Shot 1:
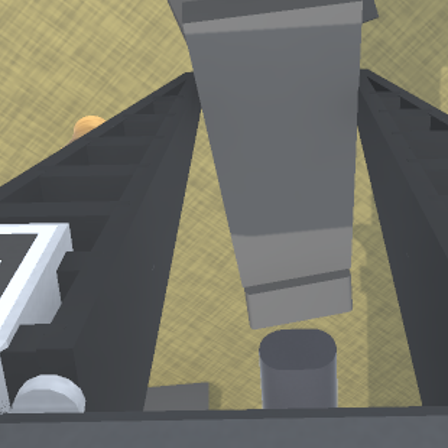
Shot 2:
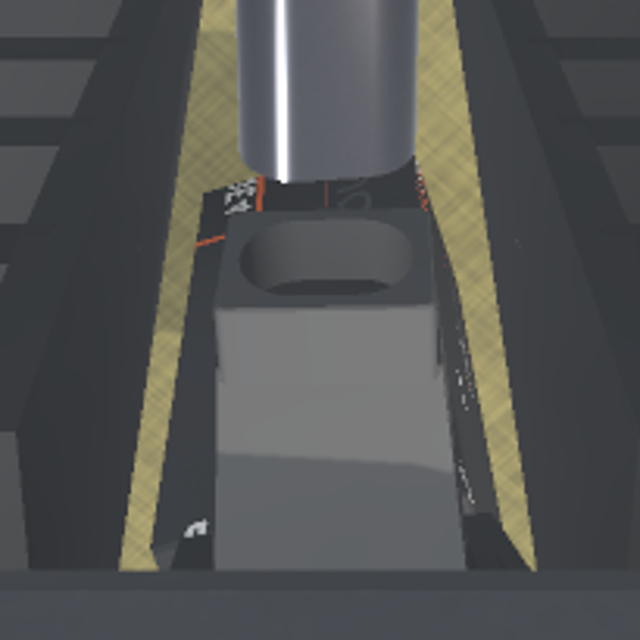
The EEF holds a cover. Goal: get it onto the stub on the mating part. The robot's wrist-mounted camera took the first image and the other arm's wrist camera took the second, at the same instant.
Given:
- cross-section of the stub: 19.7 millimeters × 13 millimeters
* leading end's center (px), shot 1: [295, 294]
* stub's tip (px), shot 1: [297, 348]
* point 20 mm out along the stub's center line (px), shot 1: [295, 283]
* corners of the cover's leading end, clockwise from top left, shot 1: [242, 279], [335, 262], [354, 312], [250, 331]
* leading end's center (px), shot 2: [326, 255]
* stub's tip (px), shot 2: [327, 145]
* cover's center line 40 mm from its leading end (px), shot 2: [342, 524]
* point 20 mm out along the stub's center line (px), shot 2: [328, 295]
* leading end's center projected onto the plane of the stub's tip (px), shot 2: [326, 139]
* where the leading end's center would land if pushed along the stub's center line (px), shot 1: [297, 344]
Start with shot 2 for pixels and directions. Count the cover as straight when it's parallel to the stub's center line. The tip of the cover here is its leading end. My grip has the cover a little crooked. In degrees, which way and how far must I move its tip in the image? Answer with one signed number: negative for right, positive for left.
-3°
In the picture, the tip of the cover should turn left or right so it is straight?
right
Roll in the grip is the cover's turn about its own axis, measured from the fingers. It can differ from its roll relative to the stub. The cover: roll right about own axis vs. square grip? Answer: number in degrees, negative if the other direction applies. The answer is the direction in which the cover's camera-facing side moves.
-9
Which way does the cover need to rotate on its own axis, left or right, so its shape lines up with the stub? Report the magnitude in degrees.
right, 8°
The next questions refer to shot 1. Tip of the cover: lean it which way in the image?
Left
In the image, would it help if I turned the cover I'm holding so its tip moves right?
No
